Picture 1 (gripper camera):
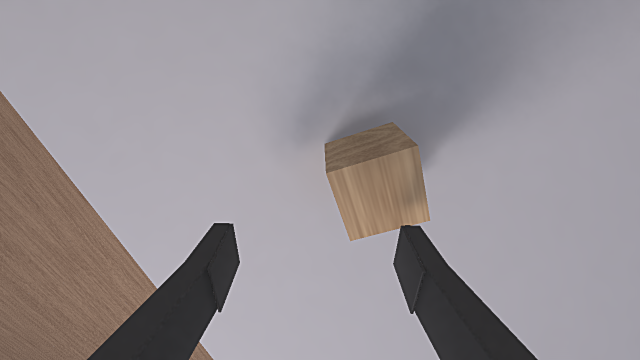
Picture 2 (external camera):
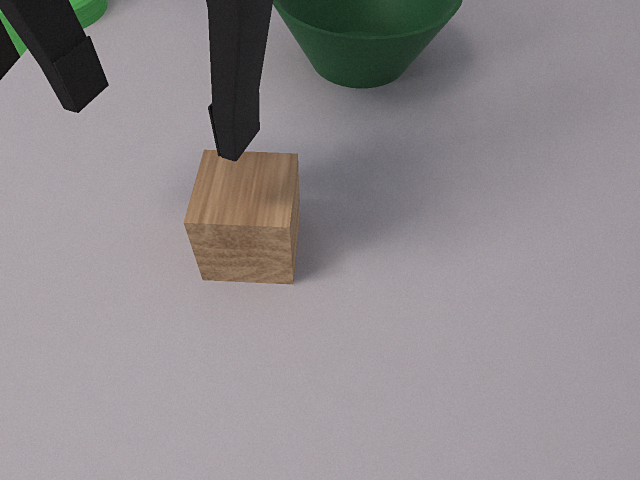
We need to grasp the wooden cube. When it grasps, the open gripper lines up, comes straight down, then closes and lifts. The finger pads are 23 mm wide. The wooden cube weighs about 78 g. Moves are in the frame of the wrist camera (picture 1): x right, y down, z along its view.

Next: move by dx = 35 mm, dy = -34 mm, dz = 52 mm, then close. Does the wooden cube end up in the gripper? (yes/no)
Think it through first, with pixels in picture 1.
Open fingertips: (315, 172) and (424, 174)
Their height above the table: 24 mm
Way in: clear.
The fingers overlap it by 27 mm from their tips.
Width at the pads: 61 mm
Once gripped, the pads press on it about 10° from head-on.
Weight: about 78 g
Center of mass: (372, 178), 3 mm horizontally from the middle of where it's gripped
The pads can hold that.
Answer: yes

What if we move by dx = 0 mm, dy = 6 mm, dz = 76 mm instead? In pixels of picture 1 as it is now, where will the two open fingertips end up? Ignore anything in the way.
(270, 226) and (366, 227)

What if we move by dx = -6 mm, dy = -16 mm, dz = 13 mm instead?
(234, 206) and (377, 208)

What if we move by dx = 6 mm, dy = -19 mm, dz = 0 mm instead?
(249, 202) and (408, 204)

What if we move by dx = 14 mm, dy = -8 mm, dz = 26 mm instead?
(277, 216) and (406, 218)
